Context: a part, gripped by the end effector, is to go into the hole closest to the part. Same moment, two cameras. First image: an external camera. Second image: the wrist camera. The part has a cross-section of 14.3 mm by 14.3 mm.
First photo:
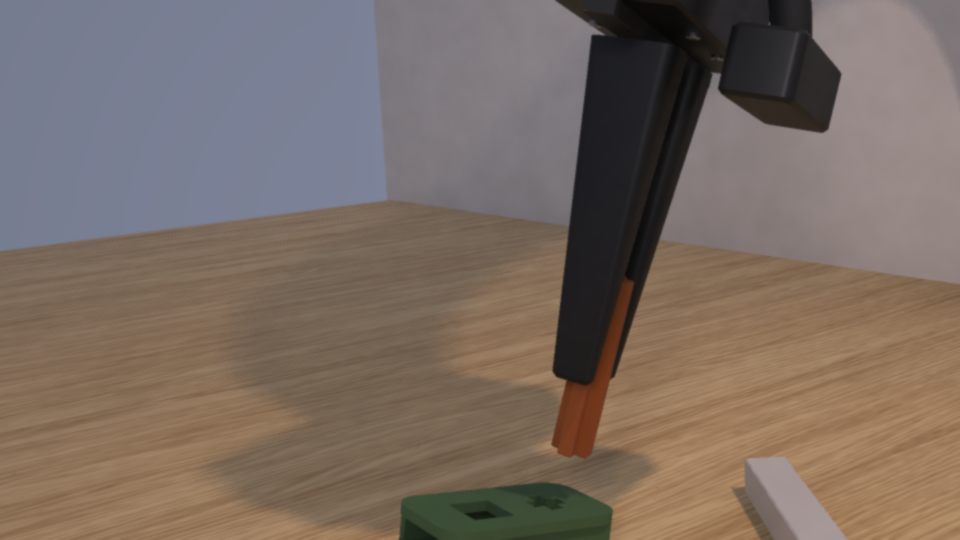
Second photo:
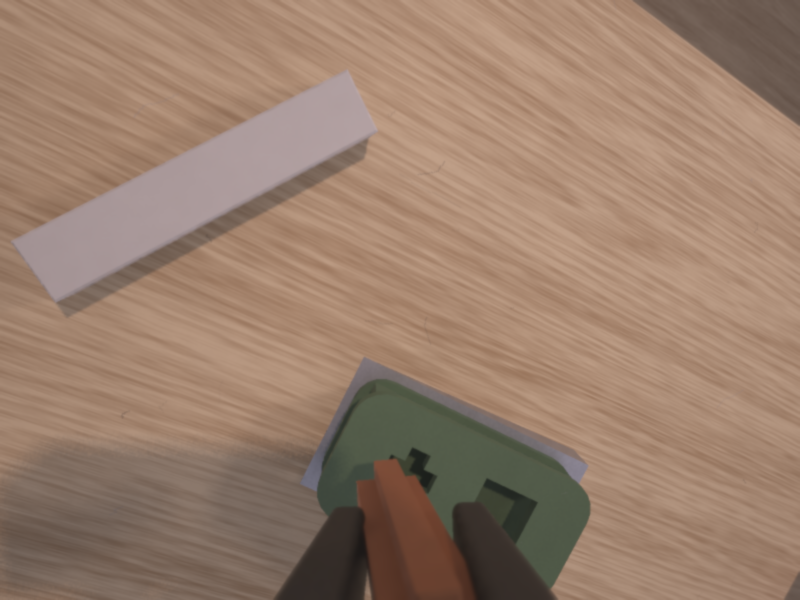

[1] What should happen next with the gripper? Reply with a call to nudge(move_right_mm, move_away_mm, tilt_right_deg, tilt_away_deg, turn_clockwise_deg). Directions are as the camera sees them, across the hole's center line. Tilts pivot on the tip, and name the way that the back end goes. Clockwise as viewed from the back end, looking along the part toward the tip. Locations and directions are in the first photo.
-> nudge(-7.1, -4.9, -7, 7, 29)
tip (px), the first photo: (570, 450)
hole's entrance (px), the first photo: (545, 502)
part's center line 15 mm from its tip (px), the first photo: (580, 413)
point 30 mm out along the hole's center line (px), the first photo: (554, 422)
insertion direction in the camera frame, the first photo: [-0.10, 0.99, 0.09]
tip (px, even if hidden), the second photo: (386, 489)
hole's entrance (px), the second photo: (409, 474)
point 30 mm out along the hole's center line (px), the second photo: (420, 529)
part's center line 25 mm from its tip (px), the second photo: (399, 525)
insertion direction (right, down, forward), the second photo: [-0.06, -0.09, 0.99]
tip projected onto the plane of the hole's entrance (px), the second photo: (383, 458)
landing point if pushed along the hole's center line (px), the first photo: (565, 501)
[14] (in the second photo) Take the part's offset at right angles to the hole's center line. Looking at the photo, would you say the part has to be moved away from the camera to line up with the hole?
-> Yes
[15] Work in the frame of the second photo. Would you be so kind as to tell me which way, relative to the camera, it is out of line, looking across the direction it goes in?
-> Toward the camera
